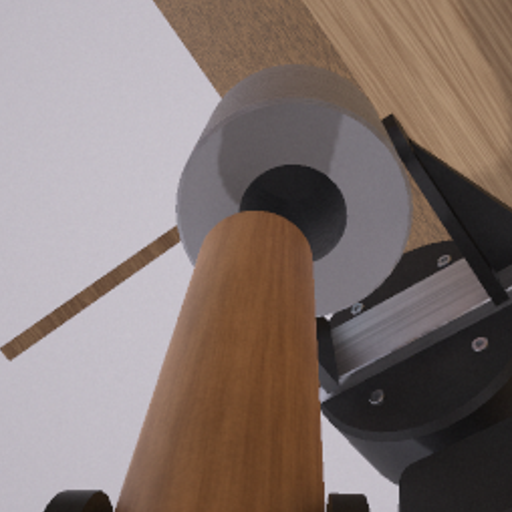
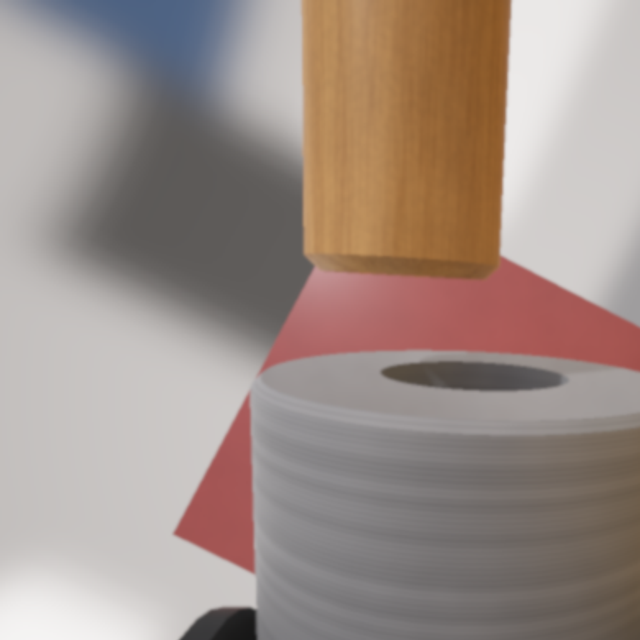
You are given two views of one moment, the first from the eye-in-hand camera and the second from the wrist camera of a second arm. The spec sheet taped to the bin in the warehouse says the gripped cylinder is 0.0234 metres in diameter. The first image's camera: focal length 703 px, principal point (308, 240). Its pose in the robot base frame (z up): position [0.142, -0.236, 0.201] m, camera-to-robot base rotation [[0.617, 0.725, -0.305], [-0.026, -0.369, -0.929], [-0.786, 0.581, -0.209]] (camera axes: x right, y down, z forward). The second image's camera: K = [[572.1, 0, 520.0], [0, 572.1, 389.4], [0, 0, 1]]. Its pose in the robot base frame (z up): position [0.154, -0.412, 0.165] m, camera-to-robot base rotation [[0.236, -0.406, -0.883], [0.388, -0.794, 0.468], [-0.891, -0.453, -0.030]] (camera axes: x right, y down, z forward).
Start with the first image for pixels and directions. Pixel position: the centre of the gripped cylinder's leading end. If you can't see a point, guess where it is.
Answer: (256, 260)
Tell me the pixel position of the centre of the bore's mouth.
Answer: (293, 216)
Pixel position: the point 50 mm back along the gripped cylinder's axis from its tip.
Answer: (237, 403)
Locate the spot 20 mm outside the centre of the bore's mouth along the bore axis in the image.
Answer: (292, 252)
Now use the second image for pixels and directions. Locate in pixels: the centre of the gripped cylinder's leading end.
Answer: (405, 275)
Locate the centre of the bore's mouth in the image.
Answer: (475, 374)
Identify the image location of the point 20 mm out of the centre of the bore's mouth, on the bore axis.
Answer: (482, 212)
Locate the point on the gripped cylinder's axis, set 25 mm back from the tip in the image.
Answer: (409, 56)
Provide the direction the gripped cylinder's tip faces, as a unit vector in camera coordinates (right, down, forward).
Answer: [-0.05, 0.98, 0.17]
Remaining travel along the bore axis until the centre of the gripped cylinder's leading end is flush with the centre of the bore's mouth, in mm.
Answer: 11.9 mm
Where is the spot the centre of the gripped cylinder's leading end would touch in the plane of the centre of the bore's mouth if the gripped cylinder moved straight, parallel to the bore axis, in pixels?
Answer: (403, 370)
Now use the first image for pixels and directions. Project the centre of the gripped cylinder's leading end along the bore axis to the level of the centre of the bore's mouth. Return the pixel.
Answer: (259, 238)
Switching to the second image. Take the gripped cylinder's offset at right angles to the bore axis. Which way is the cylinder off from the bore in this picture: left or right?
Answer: left
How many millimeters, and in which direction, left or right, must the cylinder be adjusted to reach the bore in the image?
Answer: 9.2 mm, right
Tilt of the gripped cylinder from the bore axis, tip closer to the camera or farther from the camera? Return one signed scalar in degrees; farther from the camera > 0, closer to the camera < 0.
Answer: 0.0
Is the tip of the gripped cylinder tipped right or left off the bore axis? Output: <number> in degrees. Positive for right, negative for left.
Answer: 0.0
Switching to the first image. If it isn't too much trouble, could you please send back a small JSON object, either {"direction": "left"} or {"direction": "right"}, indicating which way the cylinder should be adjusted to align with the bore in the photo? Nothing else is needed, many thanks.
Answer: {"direction": "right"}
